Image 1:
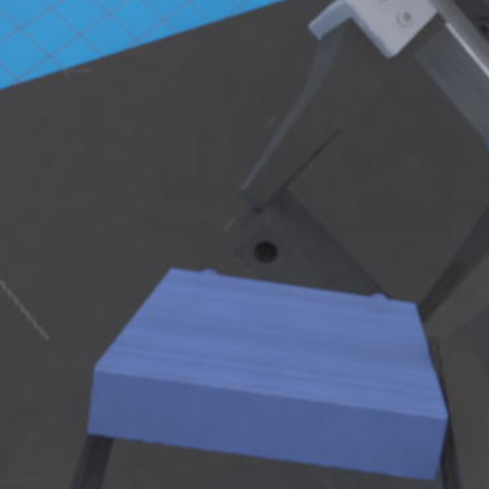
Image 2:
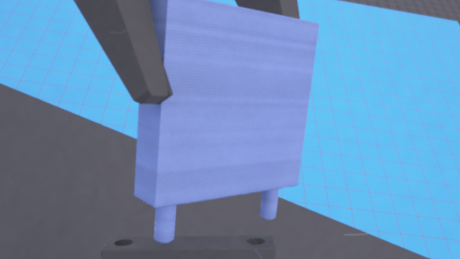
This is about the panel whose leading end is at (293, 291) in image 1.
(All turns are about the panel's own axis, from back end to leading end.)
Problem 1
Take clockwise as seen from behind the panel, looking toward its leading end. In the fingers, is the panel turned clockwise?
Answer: Yes
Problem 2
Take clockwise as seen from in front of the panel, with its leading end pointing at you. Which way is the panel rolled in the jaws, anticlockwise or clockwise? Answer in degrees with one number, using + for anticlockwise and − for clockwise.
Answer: 9
